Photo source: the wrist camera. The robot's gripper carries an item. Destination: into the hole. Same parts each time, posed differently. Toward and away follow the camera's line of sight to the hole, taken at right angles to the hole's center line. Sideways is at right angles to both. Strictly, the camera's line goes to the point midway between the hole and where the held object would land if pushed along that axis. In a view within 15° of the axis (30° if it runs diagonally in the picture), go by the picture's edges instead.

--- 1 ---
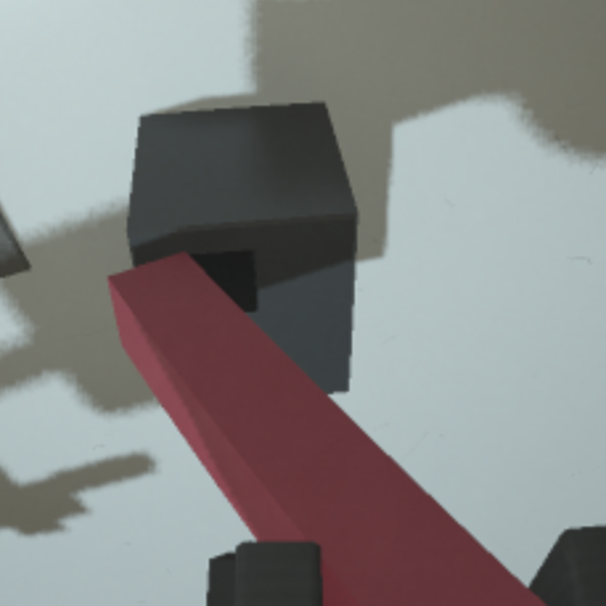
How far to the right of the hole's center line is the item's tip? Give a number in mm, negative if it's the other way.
-11

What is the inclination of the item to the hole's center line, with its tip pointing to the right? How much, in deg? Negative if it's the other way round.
-22.9

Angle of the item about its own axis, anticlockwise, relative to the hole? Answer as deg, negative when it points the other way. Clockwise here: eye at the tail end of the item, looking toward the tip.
-0.6
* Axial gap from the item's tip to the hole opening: 4 mm

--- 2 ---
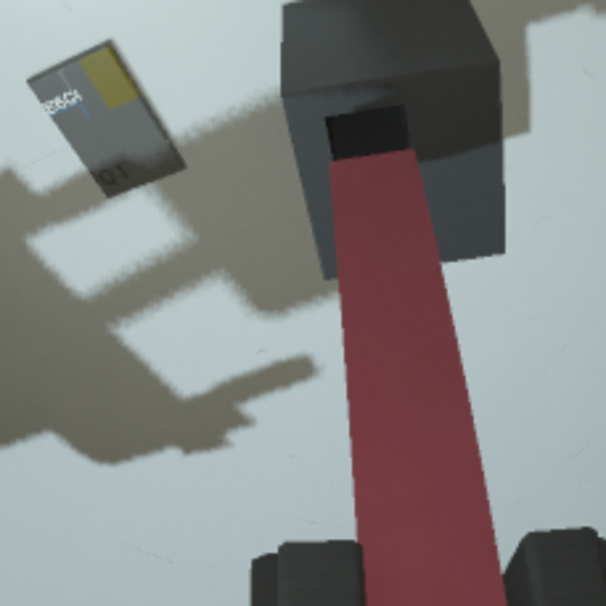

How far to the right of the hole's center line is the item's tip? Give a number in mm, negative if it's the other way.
0

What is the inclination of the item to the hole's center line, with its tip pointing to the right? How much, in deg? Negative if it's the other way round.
-0.4

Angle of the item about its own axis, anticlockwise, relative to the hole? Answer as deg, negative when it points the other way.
0.0
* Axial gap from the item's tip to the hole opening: 14 mm

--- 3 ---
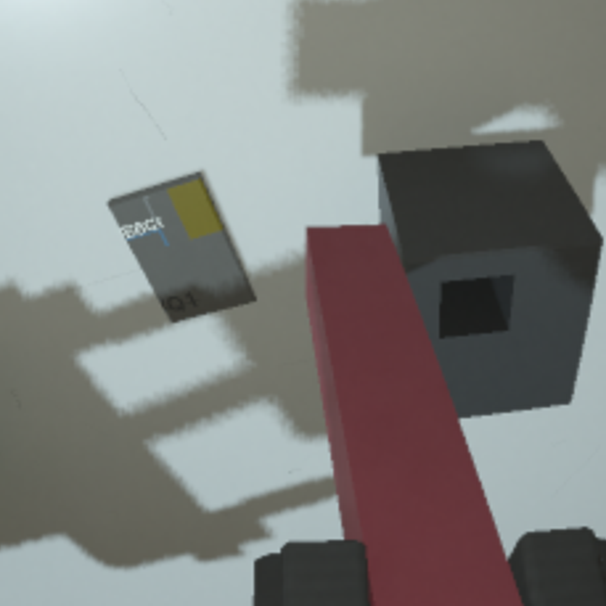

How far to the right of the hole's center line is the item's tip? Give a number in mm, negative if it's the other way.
-22

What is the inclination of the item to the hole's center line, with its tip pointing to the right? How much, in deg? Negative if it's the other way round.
-3.9

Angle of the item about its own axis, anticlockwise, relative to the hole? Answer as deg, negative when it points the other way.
-5.5
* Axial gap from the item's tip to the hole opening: 1 mm

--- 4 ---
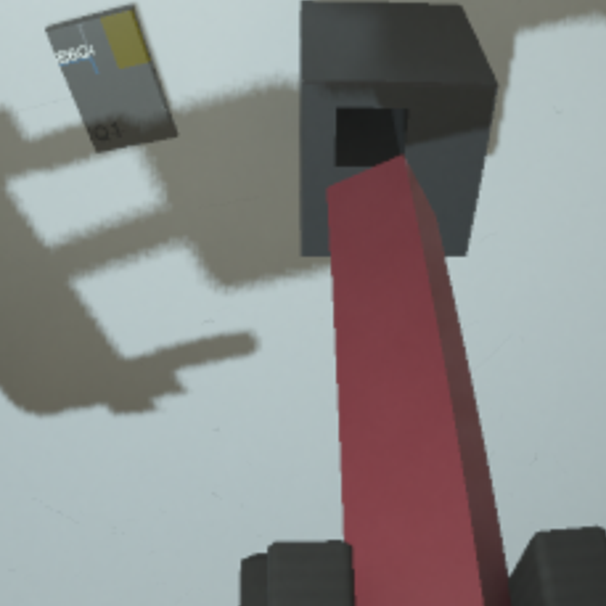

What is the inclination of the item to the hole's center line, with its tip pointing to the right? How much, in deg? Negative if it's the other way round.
0.0

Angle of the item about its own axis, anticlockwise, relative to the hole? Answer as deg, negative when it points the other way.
+28.7
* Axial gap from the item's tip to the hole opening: 28 mm

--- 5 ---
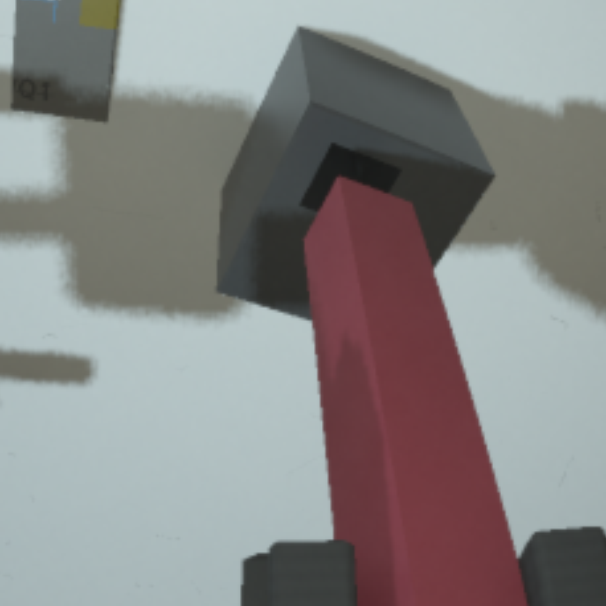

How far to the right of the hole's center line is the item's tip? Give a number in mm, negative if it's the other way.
0

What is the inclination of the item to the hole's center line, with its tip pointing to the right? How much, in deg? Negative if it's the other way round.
-0.1

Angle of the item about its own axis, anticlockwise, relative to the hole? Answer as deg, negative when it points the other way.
0.0
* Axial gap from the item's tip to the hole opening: 12 mm

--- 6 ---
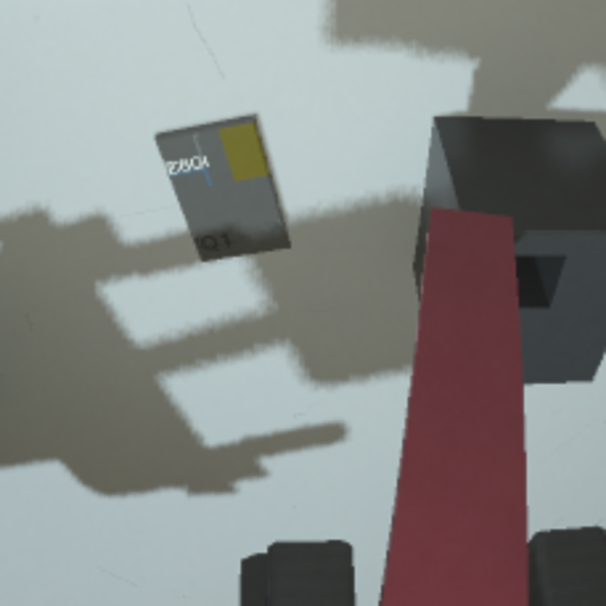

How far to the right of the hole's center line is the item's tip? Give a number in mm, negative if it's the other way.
-9

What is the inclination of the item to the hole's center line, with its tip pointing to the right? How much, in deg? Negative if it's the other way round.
+7.4

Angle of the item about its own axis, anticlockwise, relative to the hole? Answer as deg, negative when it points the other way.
0.0
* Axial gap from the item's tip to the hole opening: 5 mm

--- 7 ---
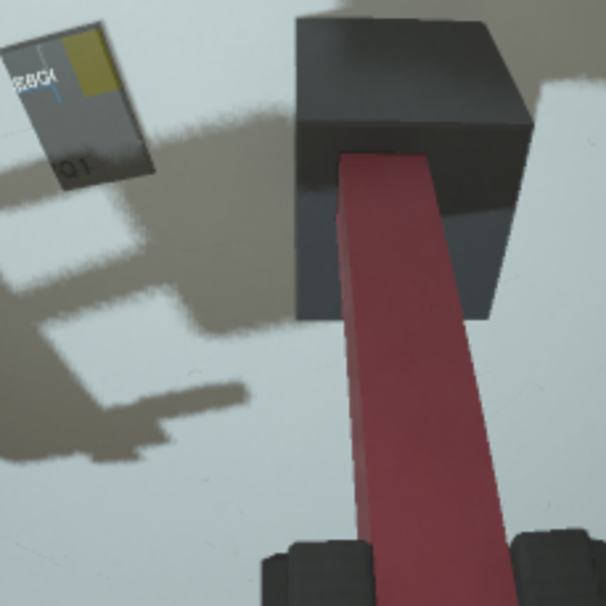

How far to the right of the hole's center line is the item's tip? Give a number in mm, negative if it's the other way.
0

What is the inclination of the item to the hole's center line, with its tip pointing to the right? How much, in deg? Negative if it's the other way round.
0.0

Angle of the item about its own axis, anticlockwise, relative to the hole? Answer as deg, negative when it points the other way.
0.0
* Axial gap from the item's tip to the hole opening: 0 mm

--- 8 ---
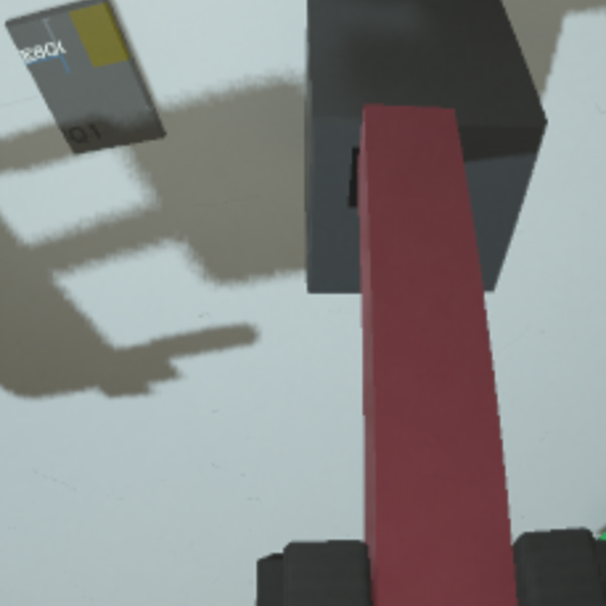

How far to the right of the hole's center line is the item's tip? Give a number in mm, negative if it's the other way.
+3

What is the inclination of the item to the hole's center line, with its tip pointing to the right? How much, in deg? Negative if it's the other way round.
+2.3

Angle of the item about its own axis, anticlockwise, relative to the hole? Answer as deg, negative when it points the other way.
0.0
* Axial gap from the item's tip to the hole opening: 2 mm
